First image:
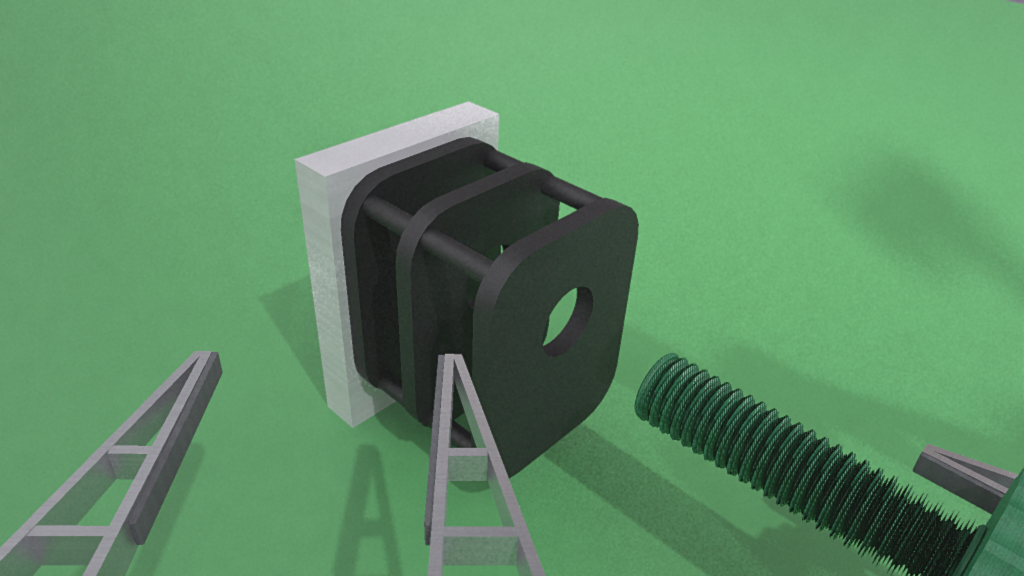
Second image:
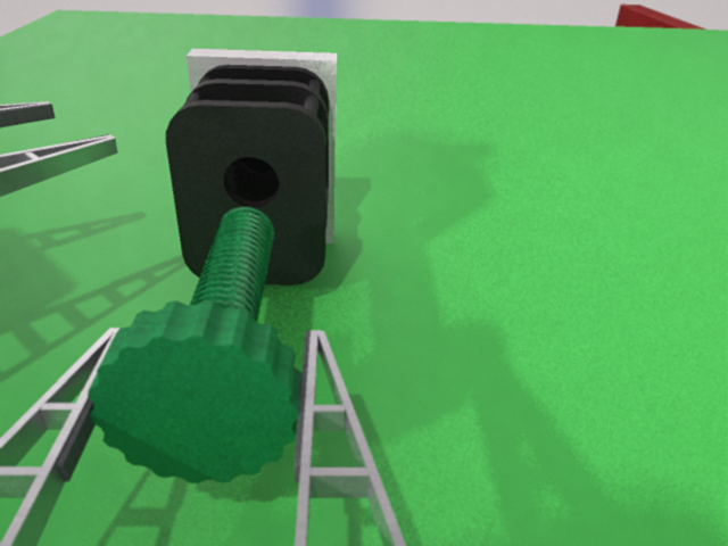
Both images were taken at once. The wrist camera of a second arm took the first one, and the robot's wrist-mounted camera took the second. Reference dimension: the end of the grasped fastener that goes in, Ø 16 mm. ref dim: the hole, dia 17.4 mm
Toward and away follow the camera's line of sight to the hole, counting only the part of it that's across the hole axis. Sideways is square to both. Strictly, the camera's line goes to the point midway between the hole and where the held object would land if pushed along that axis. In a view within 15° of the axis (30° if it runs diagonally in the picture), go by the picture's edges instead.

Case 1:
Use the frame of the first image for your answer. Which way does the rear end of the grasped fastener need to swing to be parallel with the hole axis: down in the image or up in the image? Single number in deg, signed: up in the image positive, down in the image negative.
0.0
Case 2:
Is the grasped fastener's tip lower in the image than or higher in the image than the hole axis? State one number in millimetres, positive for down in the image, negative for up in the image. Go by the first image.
2.1
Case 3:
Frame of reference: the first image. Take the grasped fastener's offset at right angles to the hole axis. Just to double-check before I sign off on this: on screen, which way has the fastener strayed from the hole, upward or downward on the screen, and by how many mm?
Downward, 2.1 mm
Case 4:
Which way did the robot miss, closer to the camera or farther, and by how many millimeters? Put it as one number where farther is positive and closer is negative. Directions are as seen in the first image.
+4.0 mm
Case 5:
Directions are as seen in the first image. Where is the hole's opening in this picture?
(568, 322)
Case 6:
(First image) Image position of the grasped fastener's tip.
(655, 384)
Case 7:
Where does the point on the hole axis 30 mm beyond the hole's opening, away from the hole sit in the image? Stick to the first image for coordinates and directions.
(683, 388)
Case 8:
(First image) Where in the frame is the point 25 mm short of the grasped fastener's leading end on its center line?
(763, 448)
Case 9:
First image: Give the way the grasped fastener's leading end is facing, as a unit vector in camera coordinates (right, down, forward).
[-0.72, -0.42, 0.55]
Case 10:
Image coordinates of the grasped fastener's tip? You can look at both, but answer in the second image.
(247, 230)
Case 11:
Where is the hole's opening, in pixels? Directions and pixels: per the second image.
(251, 183)
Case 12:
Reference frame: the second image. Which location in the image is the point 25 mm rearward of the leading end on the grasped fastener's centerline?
(233, 278)
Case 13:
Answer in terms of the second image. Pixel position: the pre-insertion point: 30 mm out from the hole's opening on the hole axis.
(237, 228)
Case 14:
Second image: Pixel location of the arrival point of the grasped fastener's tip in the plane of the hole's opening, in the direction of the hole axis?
(256, 195)
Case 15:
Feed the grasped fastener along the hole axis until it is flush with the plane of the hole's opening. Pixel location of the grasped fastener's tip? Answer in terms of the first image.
(570, 334)
